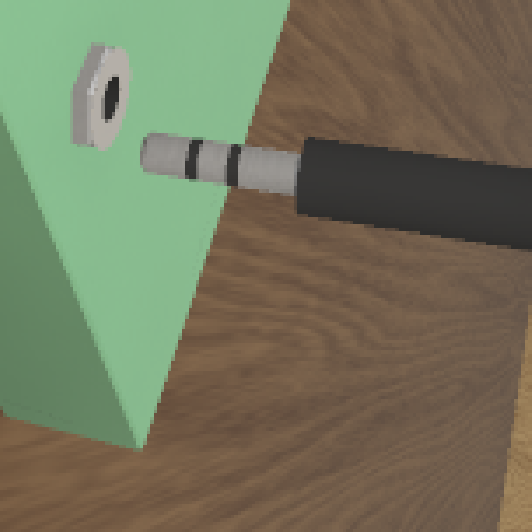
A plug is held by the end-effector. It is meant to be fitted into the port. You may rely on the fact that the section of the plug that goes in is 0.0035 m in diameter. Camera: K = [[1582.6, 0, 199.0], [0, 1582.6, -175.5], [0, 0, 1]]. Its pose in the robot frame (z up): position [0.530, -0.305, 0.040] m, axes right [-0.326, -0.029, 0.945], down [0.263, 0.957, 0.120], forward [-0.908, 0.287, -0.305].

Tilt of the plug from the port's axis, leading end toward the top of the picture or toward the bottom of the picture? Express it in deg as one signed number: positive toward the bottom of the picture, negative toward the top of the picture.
2
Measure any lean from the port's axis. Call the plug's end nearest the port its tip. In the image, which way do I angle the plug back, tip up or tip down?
Tip up
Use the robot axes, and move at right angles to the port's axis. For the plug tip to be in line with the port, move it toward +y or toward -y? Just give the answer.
-y
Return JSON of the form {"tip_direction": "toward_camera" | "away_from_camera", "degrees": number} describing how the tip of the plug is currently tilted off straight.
{"tip_direction": "toward_camera", "degrees": 4}
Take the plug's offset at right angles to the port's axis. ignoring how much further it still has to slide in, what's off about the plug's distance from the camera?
it's too close
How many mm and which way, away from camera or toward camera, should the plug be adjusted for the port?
4 mm away from the camera.
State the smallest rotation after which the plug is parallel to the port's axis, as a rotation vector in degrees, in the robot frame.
[0, 5, 0]
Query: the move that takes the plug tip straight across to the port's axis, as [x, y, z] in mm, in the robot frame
[-5.3, -1.6, 0.0]
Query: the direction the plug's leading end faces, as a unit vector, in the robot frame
[0.08, 0.00, -1.00]
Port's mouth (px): (111, 98)
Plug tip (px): (143, 151)
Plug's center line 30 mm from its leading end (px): (495, 204)
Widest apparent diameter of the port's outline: 47 px
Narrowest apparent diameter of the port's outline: 15 px
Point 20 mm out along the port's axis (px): (326, 138)
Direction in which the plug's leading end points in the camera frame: [-0.97, -0.10, 0.23]
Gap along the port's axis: 5 mm
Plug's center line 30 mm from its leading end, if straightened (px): (492, 219)
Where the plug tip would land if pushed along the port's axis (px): (87, 140)
